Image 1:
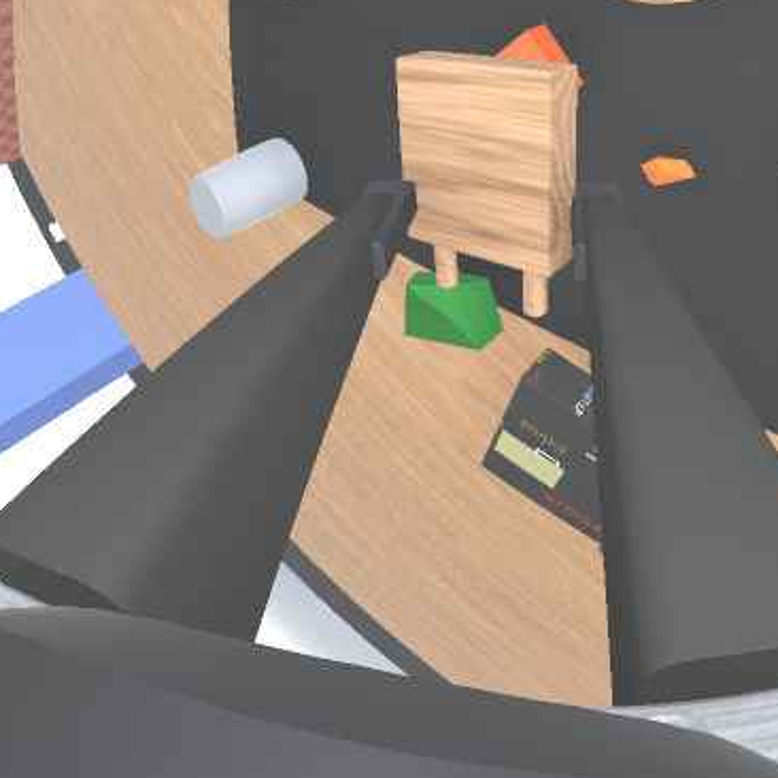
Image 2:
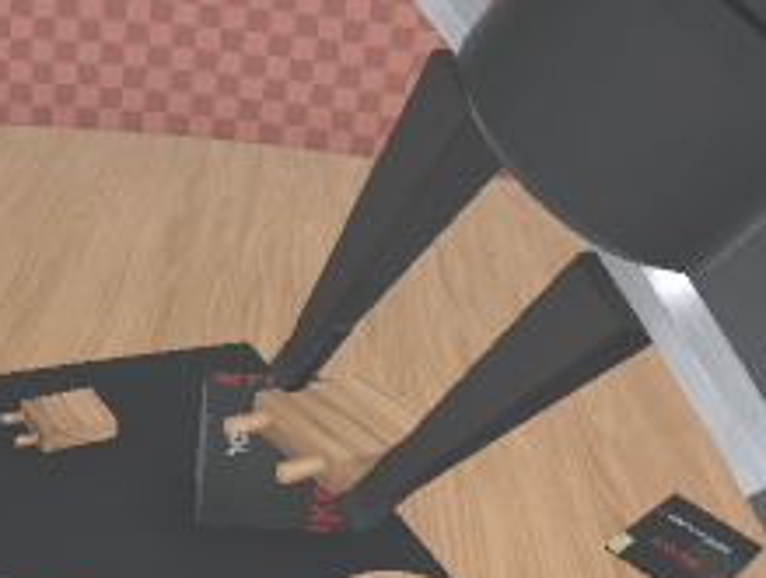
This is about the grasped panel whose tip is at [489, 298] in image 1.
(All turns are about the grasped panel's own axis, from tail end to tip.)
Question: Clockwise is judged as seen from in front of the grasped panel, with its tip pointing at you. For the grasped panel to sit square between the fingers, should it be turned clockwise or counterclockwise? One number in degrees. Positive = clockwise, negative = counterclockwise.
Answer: 29

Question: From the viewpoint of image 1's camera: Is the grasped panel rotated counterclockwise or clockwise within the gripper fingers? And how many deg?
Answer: Clockwise, 29 deg

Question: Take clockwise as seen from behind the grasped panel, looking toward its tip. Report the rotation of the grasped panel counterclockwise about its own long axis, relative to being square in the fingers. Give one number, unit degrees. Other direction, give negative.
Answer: -29

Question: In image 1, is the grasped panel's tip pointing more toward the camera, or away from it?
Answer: Away

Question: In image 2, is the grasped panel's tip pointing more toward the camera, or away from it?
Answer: Toward

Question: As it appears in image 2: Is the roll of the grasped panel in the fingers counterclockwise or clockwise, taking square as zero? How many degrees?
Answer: Counterclockwise, 29 deg
